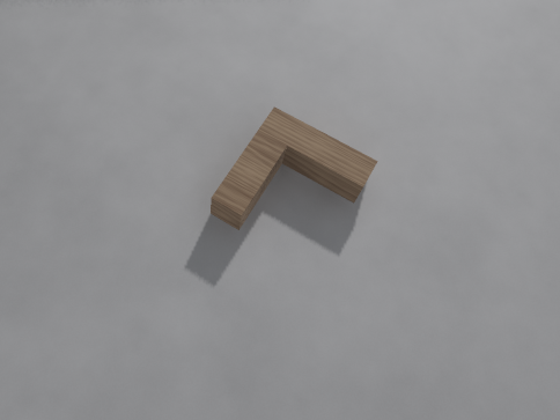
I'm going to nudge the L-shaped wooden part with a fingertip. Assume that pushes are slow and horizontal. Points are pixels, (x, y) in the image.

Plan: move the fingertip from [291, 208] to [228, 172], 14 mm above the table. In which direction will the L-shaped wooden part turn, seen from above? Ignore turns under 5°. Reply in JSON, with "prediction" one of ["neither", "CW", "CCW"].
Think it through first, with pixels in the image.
In the image, it goes mostly left.
The center of mass is at [286, 165].
The push's line passes below the center of mass.
Pushing left, below the center of mass, turns it clockwise.
Answer: {"prediction": "CW"}
